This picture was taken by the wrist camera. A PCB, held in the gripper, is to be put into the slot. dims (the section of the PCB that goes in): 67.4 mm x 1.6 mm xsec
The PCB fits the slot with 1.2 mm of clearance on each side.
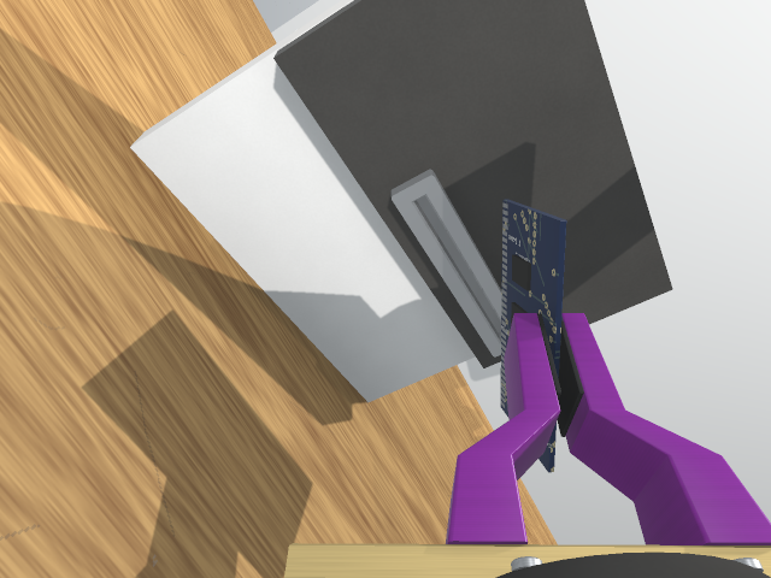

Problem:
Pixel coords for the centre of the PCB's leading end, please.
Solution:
(503, 309)

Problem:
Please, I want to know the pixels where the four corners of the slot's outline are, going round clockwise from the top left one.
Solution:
(414, 202), (425, 196), (511, 339), (501, 343)

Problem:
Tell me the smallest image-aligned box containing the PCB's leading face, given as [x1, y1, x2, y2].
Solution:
[500, 203, 507, 402]

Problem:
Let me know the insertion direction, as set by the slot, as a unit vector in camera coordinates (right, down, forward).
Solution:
[-0.05, -0.59, 0.80]

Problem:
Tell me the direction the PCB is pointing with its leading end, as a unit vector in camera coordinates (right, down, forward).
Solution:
[-0.19, -0.29, 0.94]

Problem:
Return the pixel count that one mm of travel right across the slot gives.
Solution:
2.9

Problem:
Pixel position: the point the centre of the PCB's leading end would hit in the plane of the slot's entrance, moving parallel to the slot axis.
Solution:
(490, 269)

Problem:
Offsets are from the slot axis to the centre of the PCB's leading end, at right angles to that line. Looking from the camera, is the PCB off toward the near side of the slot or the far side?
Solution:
Near side

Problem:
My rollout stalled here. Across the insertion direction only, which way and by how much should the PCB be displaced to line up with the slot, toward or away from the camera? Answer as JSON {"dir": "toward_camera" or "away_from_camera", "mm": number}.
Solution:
{"dir": "away_from_camera", "mm": 0.8}

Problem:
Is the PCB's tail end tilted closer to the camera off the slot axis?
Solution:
Yes

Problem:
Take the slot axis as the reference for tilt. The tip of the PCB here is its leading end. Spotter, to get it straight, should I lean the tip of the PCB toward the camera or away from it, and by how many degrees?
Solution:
Toward the camera, 16°

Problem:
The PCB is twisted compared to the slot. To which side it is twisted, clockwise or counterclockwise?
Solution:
Clockwise

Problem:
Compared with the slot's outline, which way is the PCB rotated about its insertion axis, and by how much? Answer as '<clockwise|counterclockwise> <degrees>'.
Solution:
clockwise 29

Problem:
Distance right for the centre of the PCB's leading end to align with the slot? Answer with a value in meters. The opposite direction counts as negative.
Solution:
-0.0082

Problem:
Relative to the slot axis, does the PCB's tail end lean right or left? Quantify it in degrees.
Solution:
Right, 14°
